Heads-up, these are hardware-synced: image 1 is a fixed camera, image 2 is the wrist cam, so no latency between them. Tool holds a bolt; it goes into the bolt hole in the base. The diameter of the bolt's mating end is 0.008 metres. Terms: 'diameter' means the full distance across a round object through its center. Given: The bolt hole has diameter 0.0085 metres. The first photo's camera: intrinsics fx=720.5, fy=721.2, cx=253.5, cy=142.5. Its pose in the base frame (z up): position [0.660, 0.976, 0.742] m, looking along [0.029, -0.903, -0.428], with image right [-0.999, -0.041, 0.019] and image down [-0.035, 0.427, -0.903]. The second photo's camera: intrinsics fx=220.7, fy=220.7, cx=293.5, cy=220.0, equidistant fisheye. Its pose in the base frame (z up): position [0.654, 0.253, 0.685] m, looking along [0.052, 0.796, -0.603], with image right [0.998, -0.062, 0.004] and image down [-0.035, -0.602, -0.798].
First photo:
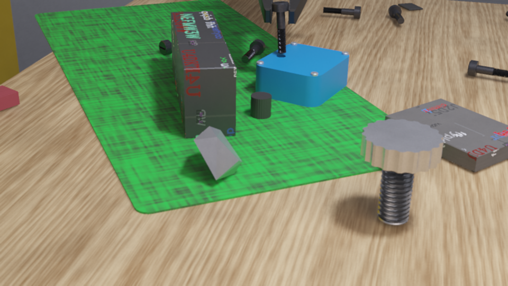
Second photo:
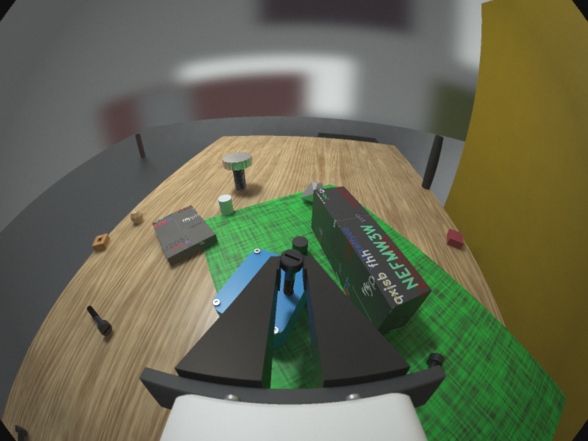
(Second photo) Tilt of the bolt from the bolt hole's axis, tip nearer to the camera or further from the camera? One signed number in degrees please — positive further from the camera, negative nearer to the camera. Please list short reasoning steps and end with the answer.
If it were straight, the bolt would be seen about 35° from end-on
It's seen about 29° from end-on
Its rear end leans 35 - 29 = 6° nearer to the camera, so its tip points further from the camera
=> 6
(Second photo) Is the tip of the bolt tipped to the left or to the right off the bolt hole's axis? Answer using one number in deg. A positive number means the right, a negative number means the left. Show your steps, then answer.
Tip at (287, 291)
30 mm back along its center line: (290, 270)
If it were straight, that would be at (287, 267)
The difference has a component of 3.3 px to the right
At about 1.44 px/mm, that's 3.3 / 1.44 = 2.3 mm
Its rear end leans asin(2.3 / 30) = 4° that way, so its tip points to the left
=> -4
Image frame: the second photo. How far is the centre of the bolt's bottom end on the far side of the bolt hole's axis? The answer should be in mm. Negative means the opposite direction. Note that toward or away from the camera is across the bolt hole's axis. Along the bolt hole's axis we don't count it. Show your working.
The second photo: tip at (287, 291), bolt hole at (288, 291)
The first photo: tip at (282, 52), bolt hole at (281, 56)
Let g be the gap along the axis, d the offset away from the second photo's camera, and s the offset to the right in the second photo
s ≈ -0.8 mm
In the second photo it looks 0.2 mm out along the axis: 0.57 g + 0.82 d = 0.2
In the first photo it looks 3.1 mm out along the axis: 0.95 g - 0.32 d + 0.01 s = 3.1
Solving: g = 2.7 mm, d = -1.6 mm
=> -1.6
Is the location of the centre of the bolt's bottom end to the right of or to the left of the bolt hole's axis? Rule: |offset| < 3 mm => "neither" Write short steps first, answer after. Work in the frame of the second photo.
Tip at (287, 291), bolt hole at (288, 291)
Gap along the axis ≈ 2.7 mm
Pushed straight in, it lands at (287, 293)
Its miss has a component of 1.0 px to the left
Scale that way ≈ 1.24 px/mm
Offset = 1.0 / 1.24 = 0.8 mm
=> neither
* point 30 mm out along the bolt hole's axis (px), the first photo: (282, 23)
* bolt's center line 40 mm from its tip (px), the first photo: (280, 8)
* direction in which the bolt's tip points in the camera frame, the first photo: [0.05, 0.94, 0.33]
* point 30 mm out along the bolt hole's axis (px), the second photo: (288, 268)
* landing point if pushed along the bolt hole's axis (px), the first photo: (282, 55)
